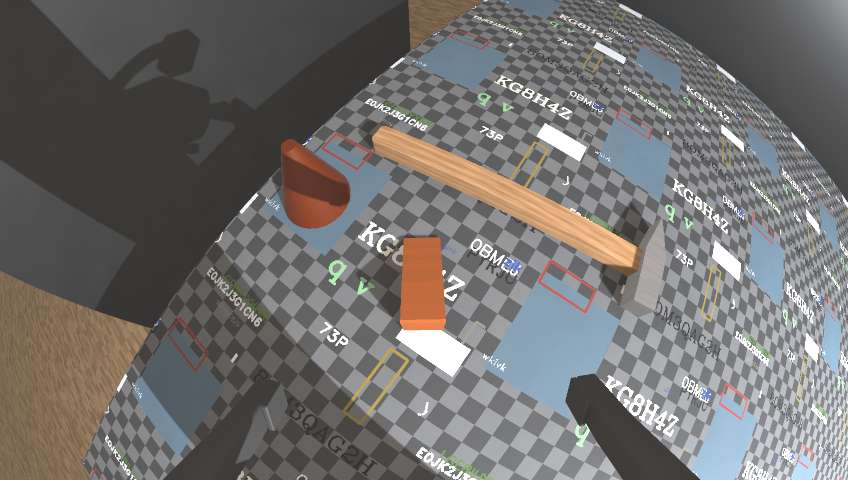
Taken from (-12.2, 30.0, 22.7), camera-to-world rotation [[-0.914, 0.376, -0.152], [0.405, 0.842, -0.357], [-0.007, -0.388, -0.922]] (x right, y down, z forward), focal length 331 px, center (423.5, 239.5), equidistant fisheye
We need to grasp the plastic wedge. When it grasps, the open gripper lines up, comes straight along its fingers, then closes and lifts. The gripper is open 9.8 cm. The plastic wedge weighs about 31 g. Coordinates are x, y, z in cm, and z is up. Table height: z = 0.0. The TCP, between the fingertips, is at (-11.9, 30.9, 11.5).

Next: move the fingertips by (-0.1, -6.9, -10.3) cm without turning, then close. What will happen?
It's held firmly, and lifts cleanly.
